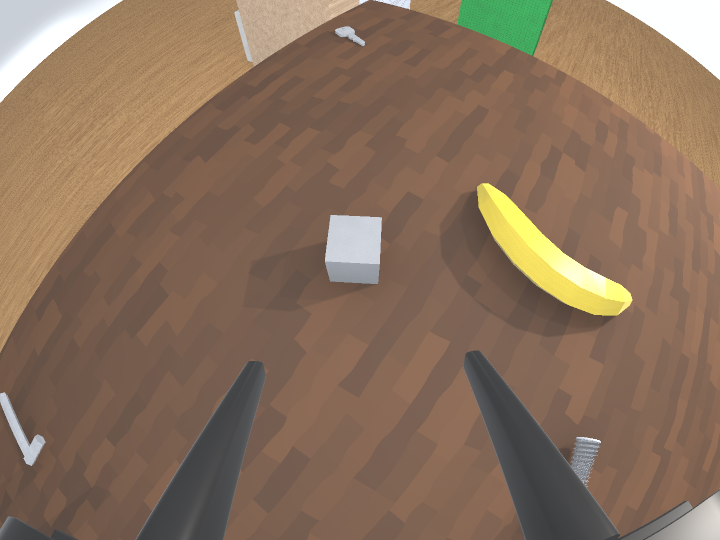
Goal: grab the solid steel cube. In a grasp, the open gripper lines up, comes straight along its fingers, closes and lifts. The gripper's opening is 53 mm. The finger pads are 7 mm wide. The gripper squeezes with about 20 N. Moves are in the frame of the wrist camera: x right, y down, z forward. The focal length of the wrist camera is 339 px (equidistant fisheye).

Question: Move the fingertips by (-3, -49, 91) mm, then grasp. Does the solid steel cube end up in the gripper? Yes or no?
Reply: No

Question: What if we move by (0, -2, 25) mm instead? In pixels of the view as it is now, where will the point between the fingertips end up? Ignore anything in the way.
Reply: (363, 341)

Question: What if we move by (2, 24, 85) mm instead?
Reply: (365, 365)
